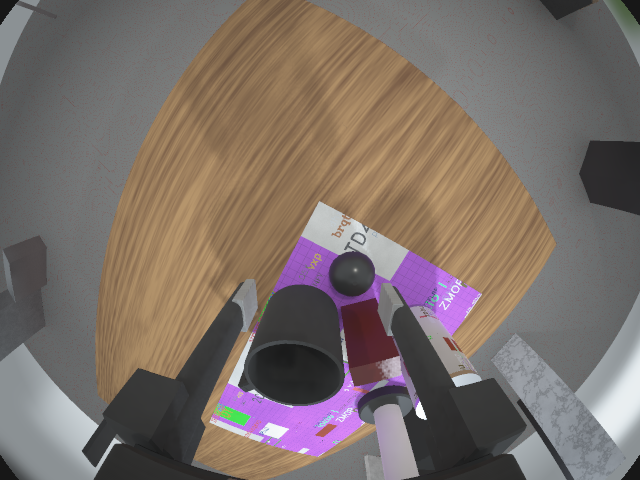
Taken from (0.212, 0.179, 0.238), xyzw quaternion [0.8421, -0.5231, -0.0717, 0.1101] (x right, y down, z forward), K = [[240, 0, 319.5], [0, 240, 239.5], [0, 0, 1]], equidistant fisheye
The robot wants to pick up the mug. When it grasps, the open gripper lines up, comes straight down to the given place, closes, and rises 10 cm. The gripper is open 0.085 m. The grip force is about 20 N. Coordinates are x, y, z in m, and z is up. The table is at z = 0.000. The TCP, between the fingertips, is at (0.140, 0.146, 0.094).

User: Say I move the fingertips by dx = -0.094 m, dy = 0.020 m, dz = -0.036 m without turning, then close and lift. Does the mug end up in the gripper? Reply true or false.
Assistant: true
